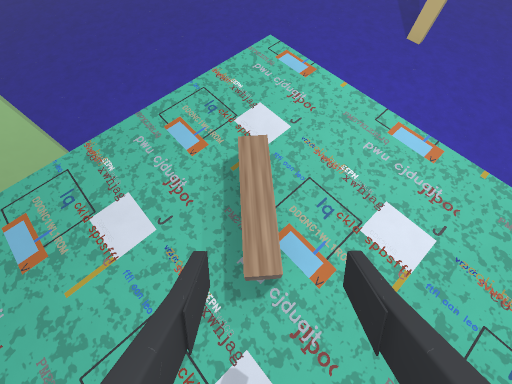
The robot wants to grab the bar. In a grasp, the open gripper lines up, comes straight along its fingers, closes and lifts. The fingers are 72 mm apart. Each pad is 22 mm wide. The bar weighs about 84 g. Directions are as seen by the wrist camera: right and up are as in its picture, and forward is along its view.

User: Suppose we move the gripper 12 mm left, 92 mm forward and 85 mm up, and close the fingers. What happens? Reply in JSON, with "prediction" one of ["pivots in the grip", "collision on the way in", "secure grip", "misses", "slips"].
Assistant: {"prediction": "misses"}

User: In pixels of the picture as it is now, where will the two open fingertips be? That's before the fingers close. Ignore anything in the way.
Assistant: [215, 143] and [294, 142]

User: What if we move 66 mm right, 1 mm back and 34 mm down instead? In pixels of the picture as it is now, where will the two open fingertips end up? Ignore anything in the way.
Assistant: [334, 333] and [472, 334]

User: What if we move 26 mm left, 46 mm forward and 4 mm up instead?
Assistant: [185, 242] and [284, 242]

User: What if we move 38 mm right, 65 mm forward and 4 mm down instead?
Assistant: [272, 247] and [362, 247]

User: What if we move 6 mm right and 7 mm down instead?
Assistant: [220, 281] and [356, 281]
